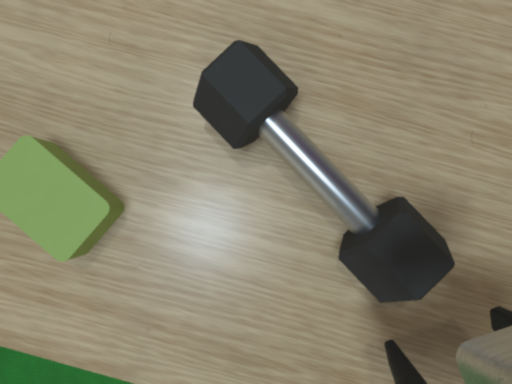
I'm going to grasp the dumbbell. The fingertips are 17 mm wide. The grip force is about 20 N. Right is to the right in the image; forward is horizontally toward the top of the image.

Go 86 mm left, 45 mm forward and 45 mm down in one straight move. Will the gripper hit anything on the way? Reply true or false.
true
